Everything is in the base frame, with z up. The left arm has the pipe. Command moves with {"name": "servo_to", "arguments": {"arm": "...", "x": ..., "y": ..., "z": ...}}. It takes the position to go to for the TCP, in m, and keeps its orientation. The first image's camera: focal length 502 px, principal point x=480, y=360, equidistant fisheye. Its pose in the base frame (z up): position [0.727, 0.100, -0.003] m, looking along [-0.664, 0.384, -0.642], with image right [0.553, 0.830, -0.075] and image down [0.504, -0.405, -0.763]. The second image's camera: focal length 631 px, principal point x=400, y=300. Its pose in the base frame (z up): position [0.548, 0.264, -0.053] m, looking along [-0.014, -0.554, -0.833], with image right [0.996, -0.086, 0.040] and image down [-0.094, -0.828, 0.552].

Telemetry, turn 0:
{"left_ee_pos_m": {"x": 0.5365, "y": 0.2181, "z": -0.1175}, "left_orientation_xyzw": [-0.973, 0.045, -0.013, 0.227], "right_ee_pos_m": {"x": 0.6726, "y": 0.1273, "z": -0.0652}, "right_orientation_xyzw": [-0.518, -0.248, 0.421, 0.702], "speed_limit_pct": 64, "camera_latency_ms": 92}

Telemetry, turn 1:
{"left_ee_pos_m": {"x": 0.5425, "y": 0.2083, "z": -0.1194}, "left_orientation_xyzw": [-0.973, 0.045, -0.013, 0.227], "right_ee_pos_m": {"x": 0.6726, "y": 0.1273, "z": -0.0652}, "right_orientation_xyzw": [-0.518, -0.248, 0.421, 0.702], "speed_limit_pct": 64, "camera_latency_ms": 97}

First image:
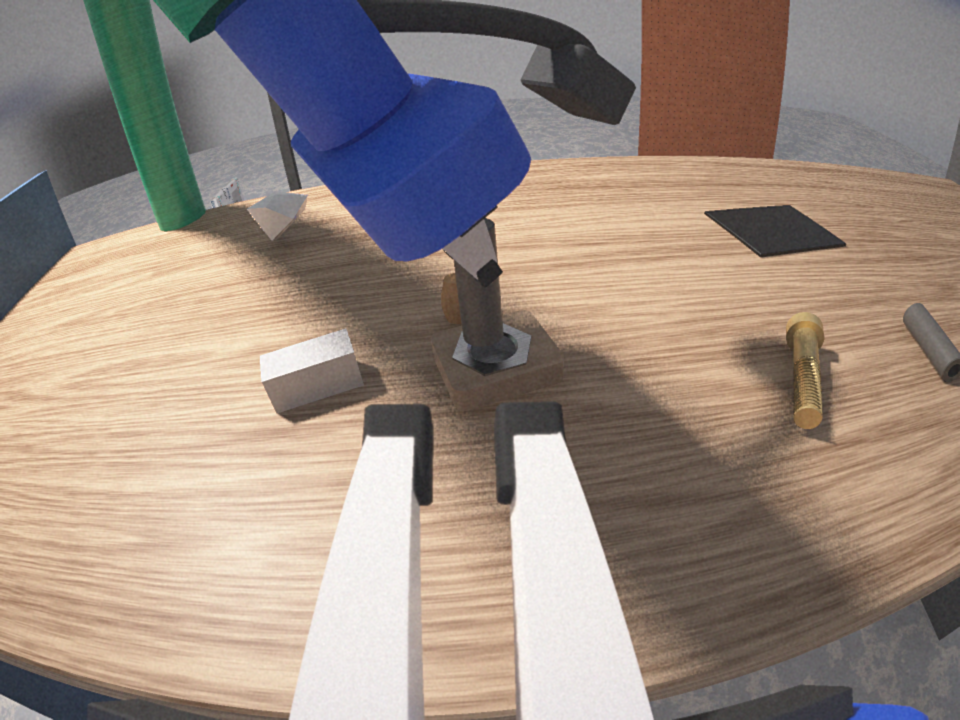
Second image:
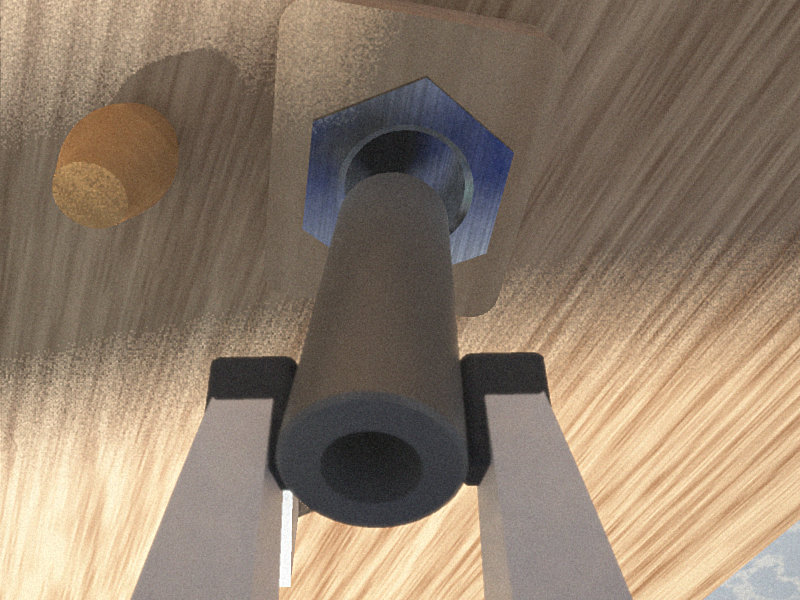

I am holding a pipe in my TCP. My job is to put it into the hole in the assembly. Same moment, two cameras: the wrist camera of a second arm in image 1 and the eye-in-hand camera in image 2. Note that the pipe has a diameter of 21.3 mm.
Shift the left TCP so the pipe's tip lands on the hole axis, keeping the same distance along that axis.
{"name": "servo_to", "arguments": {"arm": "left", "x": 0.5455, "y": 0.2116, "z": -0.1194}}
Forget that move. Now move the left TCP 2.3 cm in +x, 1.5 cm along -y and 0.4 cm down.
{"name": "servo_to", "arguments": {"arm": "left", "x": 0.5655, "y": 0.1933, "z": -0.1234}}
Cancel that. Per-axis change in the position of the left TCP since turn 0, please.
{"x": 0.0060, "y": -0.0098, "z": -0.0019}
